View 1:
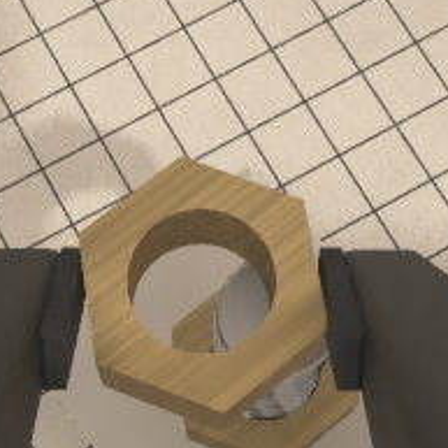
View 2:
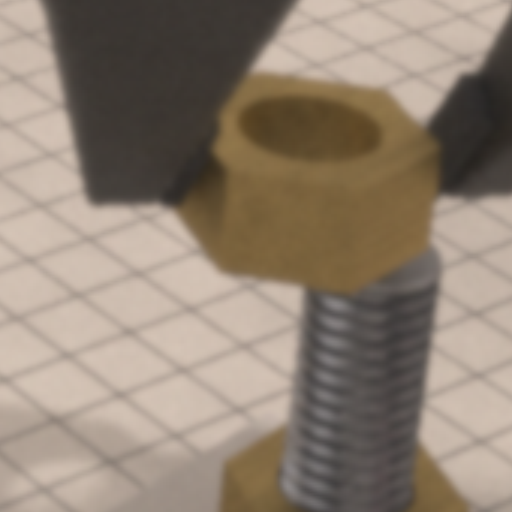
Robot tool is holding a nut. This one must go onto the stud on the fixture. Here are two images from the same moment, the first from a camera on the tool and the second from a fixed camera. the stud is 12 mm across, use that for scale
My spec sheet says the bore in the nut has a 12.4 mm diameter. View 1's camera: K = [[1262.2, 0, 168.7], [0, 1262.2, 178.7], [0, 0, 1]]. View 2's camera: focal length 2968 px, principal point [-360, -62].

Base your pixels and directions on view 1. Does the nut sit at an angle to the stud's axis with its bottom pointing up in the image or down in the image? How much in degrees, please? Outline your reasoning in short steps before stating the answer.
Bottom at [200, 309]
10 mm back along its center line: [201, 280]
If it were straight, that would be at [201, 283]
The difference has a component of 2.8 px up in the image
At about 11.77 px/mm, that's 2.8 / 11.77 = 0.2 mm
Its upper end leans asin(0.2 / 10) = 1° that way, so its bottom points down in the image
Answer: 1° down
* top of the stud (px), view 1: [278, 315]
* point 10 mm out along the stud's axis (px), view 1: [285, 289]
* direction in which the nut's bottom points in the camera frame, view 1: [0.02, 0.34, 0.94]
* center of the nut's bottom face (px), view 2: [297, 231]
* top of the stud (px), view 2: [375, 250]
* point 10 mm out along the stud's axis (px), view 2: [388, 151]
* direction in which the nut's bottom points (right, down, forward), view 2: [-0.01, 0.91, 0.41]
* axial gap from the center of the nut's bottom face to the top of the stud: 2.1 mm
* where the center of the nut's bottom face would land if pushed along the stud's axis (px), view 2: [295, 252]
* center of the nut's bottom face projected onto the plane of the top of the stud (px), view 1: [200, 314]
